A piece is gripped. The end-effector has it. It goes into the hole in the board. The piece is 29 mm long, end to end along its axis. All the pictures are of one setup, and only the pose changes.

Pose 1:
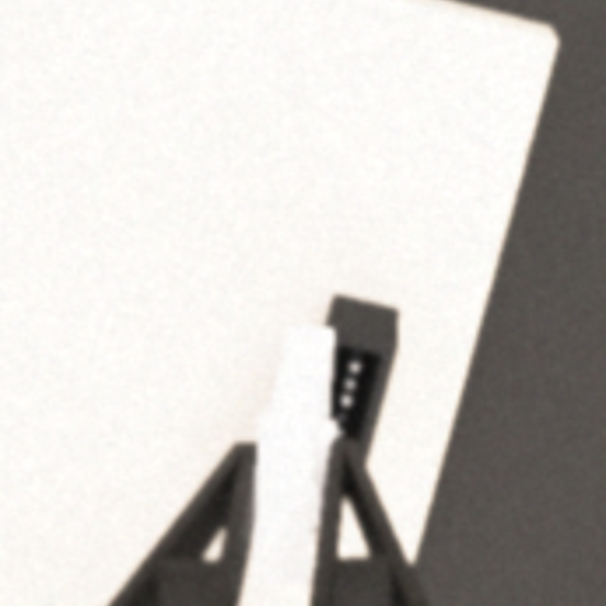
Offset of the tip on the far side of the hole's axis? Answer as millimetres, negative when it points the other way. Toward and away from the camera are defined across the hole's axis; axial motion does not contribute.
-2.7
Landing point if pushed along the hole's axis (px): (309, 386)
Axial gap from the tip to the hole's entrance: 1.9 mm

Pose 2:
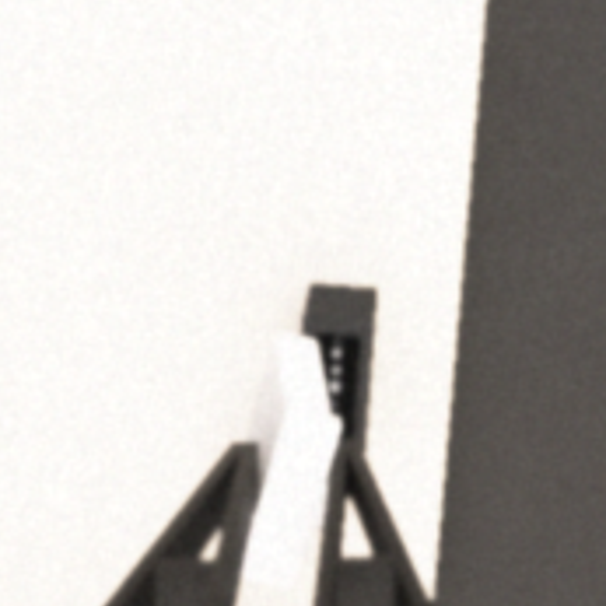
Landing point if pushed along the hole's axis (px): (278, 394)
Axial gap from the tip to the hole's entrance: 1.7 mm

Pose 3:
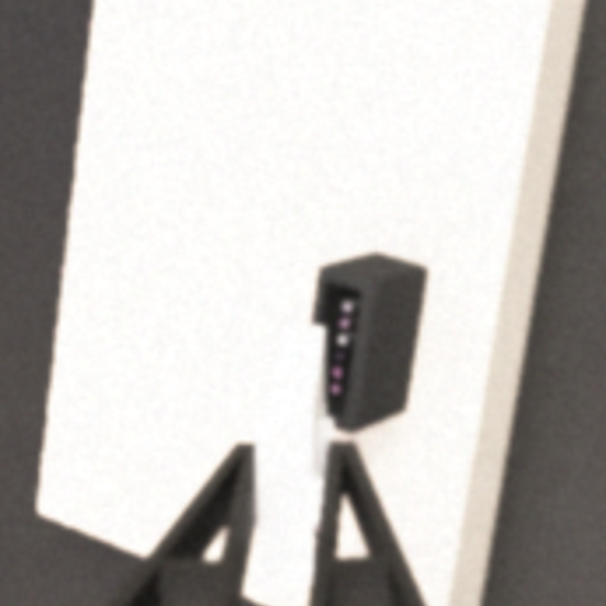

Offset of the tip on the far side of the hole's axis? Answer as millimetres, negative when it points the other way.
-3.0
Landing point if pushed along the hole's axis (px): (364, 370)
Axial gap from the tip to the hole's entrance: 12.3 mm

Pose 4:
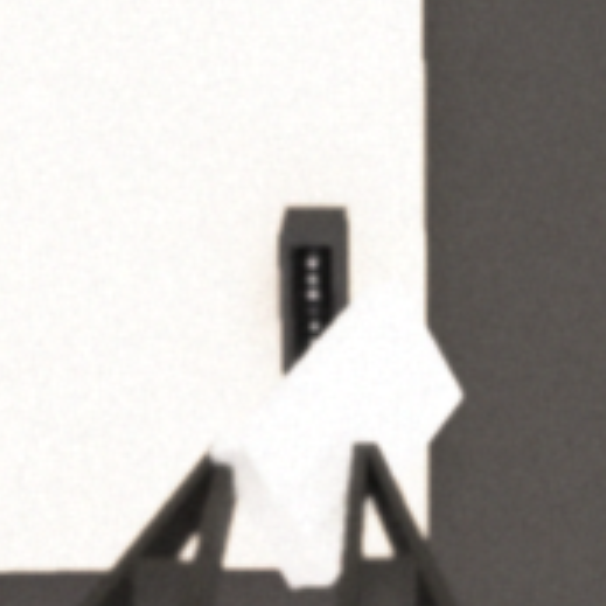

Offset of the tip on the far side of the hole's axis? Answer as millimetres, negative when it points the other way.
-6.3
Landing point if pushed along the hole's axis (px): (416, 266)
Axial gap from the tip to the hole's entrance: 26.1 mm

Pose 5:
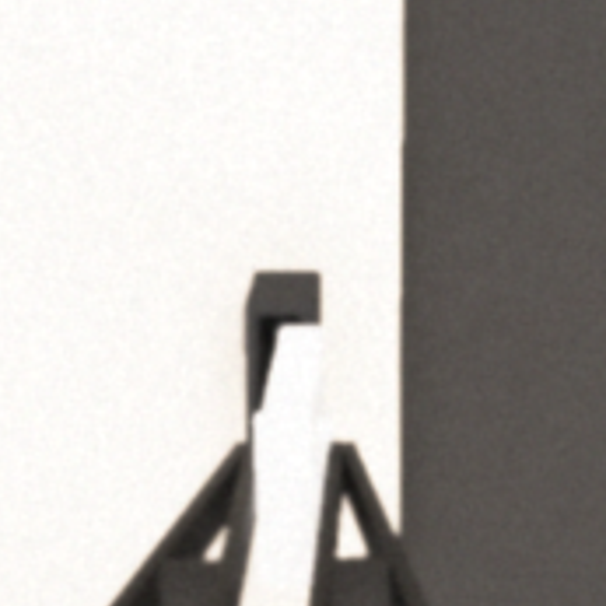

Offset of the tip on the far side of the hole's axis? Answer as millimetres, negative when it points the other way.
-3.2
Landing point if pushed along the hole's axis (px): (310, 359)
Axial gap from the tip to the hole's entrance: 10.1 mm

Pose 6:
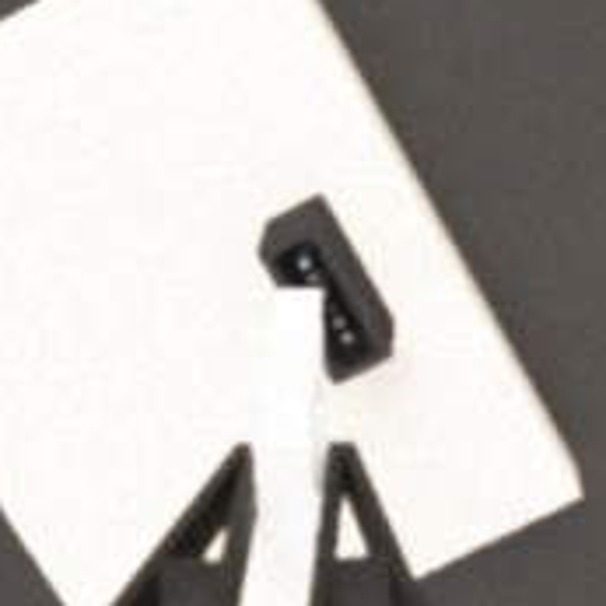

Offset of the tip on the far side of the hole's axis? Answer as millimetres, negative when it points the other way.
+1.4
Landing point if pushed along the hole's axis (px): (307, 314)
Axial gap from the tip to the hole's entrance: 11.5 mm

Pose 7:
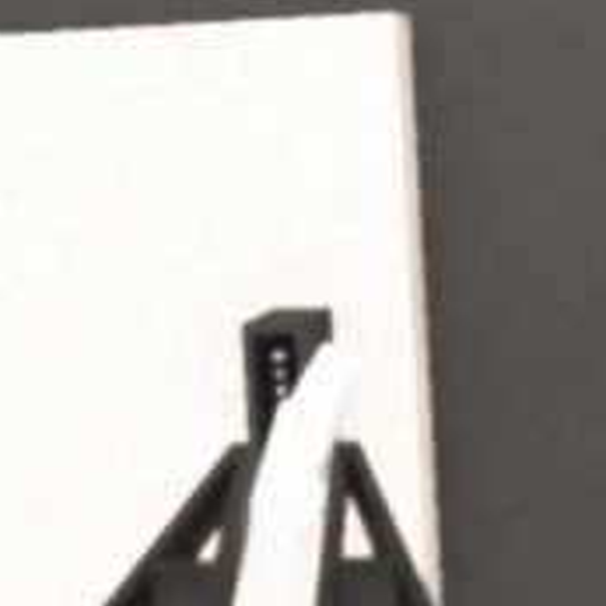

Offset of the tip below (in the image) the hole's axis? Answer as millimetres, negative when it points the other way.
-0.6
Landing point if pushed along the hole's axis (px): (343, 398)
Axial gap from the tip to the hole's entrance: 9.3 mm

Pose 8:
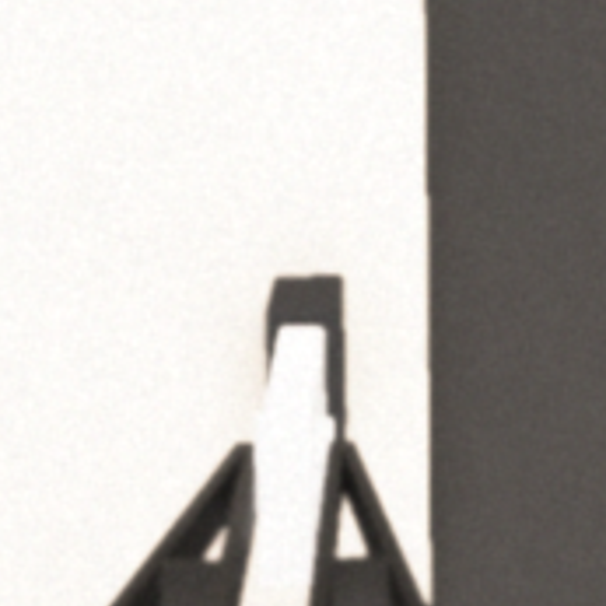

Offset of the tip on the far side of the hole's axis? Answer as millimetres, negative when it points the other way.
0.0
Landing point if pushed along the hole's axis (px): (304, 391)
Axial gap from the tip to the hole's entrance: 0.1 mm
